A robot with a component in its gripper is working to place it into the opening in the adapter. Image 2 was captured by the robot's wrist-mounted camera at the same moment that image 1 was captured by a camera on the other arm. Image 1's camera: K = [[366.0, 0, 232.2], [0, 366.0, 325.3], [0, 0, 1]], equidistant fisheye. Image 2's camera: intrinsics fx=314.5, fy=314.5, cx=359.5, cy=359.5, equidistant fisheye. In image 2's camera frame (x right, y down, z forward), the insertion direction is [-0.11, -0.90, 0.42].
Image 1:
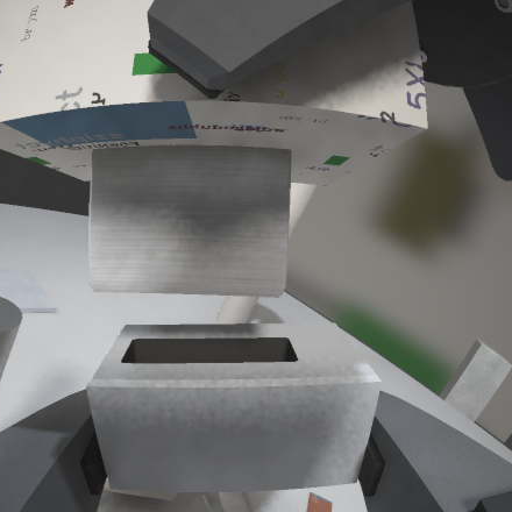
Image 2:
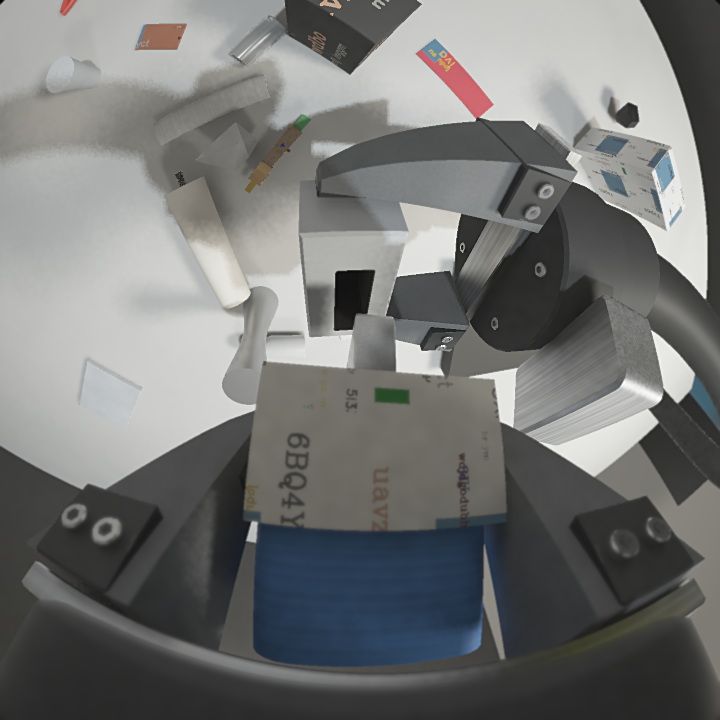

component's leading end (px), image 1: (187, 290)
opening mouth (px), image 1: (209, 349)
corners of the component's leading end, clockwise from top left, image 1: (92, 291), (111, 285), (273, 289), (280, 297)
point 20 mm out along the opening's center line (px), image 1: (207, 244)
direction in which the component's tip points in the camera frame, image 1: [-0.04, 0.98, 0.22]
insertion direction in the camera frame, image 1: [0.00, 0.93, 0.36]
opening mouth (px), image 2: (352, 303)
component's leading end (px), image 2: (367, 343)
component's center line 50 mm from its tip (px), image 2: (363, 514)
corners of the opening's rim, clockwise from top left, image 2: (335, 270), (375, 269), (364, 329), (333, 331)
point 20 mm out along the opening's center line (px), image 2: (359, 361)
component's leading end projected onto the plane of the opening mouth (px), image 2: (362, 309)
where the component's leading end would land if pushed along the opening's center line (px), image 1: (190, 358)
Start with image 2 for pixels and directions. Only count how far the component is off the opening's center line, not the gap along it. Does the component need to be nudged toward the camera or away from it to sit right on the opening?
Toward it
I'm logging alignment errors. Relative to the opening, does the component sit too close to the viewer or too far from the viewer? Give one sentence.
It sits too far from the viewer.
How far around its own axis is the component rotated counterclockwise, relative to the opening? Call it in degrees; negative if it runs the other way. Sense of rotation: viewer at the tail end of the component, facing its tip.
-2
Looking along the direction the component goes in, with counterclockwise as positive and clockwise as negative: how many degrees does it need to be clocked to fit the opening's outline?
2°
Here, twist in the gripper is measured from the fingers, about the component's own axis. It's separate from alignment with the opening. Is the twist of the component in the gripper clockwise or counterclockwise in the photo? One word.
clockwise
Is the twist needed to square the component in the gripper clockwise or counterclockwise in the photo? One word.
counterclockwise
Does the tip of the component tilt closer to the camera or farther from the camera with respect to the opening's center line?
farther
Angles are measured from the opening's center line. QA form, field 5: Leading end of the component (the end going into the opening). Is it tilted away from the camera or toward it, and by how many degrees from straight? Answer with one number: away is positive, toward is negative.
4°
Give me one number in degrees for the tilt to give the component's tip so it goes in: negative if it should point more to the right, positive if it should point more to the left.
+8°
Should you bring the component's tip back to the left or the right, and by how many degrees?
The left, 8°
